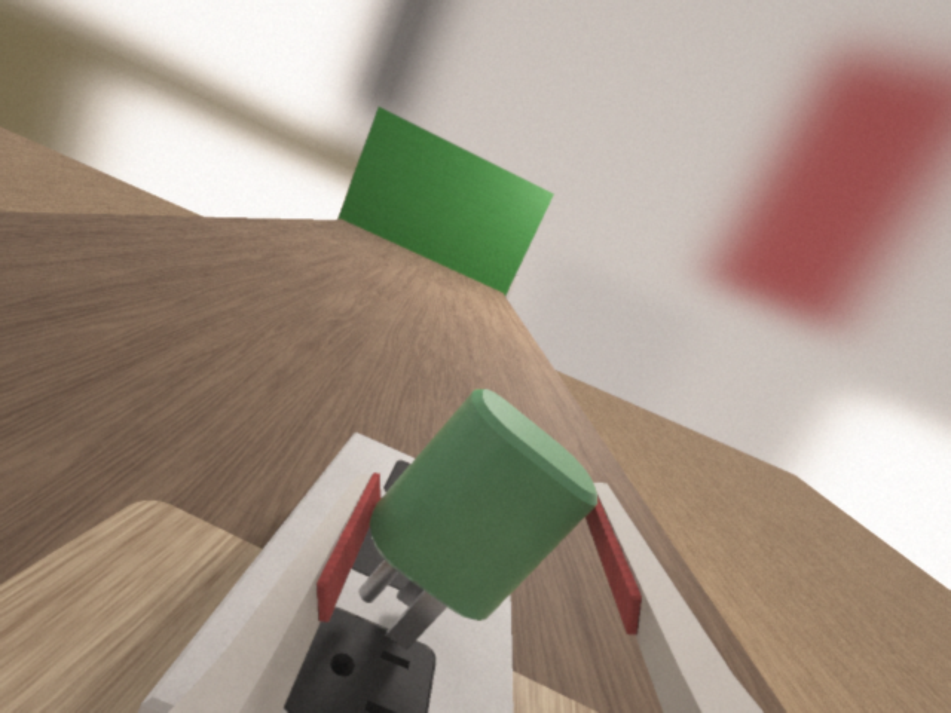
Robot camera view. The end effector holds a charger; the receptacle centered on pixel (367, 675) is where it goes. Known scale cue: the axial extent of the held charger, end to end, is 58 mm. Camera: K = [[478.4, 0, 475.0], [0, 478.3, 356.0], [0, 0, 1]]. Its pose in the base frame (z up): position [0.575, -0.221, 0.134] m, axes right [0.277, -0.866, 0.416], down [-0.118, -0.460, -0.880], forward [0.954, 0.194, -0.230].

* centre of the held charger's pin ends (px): (384, 609)
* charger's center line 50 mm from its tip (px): (516, 464)
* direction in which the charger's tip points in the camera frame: [-0.64, 0.75, 0.16]
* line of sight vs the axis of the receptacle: 42 degrees
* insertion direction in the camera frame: [-0.42, 0.88, 0.23]
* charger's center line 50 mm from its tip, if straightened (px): (467, 439)
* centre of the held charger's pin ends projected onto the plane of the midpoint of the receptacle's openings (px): (379, 620)
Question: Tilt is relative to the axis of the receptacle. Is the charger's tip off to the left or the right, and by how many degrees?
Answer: The left, 14°
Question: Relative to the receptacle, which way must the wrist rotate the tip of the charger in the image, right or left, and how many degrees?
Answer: Right, 14 degrees
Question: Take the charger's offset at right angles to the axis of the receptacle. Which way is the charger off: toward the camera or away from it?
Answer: Away from the camera, 14.7 mm.
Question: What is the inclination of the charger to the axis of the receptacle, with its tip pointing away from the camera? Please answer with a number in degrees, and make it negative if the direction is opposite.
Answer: -5
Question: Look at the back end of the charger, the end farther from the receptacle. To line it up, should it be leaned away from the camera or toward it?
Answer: Toward it
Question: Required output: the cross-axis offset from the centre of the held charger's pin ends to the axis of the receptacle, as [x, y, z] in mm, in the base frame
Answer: [-14.2, -5.0, 0.0]
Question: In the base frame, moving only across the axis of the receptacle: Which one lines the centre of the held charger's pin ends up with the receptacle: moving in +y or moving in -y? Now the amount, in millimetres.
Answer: -y, 5.0 mm
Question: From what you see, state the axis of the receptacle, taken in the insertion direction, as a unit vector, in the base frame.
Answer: [0.00, 0.00, -1.00]
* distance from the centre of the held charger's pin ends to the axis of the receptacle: 15.1 mm
